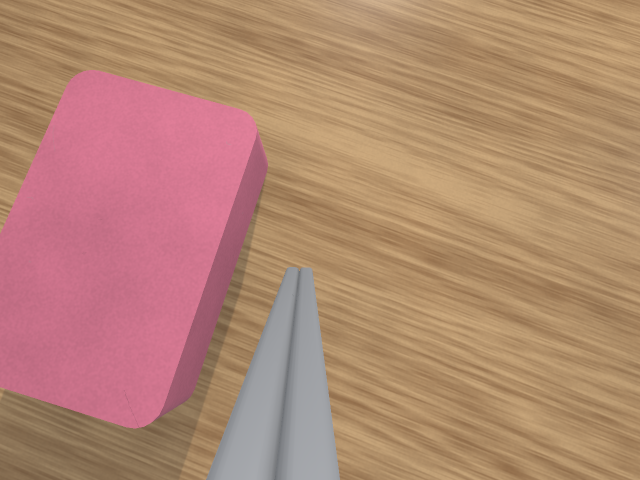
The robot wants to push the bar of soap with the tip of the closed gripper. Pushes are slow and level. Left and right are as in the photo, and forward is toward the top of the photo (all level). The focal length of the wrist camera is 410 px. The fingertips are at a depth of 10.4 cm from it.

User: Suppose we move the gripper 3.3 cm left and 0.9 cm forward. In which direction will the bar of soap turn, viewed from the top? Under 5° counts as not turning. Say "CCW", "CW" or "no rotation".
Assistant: no rotation

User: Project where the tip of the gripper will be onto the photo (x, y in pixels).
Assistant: (172, 250)

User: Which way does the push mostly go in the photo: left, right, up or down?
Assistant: left

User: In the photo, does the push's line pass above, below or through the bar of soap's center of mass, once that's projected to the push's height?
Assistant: Through it
